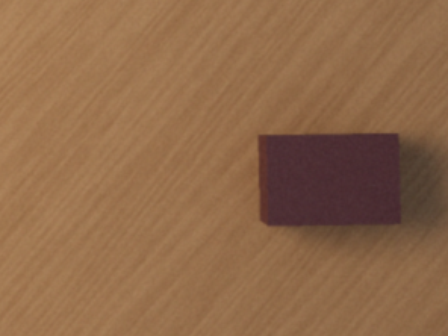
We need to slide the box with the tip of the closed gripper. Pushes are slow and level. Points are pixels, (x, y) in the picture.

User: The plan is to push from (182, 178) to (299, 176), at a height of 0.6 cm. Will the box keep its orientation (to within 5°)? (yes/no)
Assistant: yes

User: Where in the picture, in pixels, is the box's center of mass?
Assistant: (327, 178)

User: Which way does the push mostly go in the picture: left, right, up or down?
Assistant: right
